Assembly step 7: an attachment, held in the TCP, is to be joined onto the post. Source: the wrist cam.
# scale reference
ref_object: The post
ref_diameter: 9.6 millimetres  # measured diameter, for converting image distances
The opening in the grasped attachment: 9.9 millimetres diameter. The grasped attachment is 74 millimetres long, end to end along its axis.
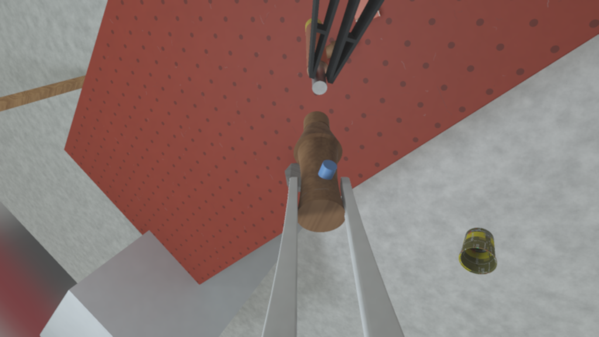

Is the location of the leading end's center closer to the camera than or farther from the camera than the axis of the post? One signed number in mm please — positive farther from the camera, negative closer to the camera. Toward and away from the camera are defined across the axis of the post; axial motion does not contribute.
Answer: 8.0
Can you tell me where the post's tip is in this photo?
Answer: x=319, y=87
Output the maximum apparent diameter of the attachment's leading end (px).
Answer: 25
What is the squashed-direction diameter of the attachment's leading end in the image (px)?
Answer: 21
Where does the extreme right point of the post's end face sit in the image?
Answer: x=327, y=87
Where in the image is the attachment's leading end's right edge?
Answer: x=329, y=120
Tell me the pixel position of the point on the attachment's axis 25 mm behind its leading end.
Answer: x=317, y=147
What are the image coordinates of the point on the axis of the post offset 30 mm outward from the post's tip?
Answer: x=322, y=113
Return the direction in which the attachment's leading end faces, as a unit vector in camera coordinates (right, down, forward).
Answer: [0.01, -0.66, 0.75]
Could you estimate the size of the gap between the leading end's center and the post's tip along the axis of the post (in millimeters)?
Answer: 26.4
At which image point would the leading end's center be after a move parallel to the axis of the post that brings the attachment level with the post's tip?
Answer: x=314, y=99
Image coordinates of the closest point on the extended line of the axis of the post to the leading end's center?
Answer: x=321, y=109
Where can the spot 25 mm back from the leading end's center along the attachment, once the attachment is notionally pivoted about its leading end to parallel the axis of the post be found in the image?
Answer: x=318, y=147
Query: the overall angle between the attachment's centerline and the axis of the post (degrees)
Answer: 0.6
